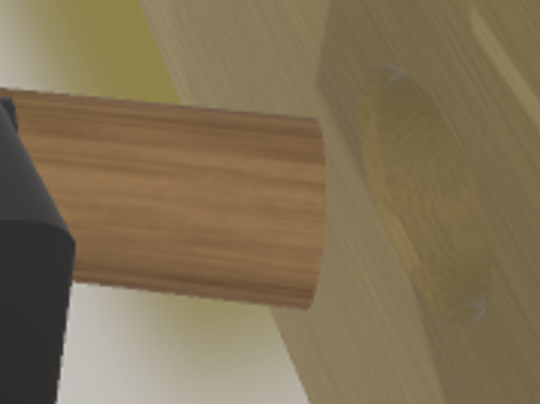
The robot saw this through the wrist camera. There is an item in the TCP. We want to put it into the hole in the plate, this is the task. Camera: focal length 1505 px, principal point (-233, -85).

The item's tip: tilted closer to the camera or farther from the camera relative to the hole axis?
closer
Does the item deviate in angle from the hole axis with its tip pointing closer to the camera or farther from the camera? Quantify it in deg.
closer, 8 deg
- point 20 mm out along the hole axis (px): (100, 269)
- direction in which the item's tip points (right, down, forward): [0.98, 0.07, -0.20]
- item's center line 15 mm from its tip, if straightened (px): (71, 270)
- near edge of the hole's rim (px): (466, 181)
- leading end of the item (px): (309, 213)
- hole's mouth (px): (419, 192)
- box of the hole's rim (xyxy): [364, 78, 482, 310]
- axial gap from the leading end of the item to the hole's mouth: 6.6 mm
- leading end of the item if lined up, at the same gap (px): (314, 217)
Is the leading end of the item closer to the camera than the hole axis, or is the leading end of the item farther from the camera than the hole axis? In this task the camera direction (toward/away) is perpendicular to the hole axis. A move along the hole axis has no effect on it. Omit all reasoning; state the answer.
farther
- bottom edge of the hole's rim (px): (460, 310)
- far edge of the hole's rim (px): (379, 202)
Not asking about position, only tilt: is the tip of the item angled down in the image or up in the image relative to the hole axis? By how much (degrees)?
down, 20 deg
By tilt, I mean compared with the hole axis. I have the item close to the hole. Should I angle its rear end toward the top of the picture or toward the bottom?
Bottom
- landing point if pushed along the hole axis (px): (412, 188)
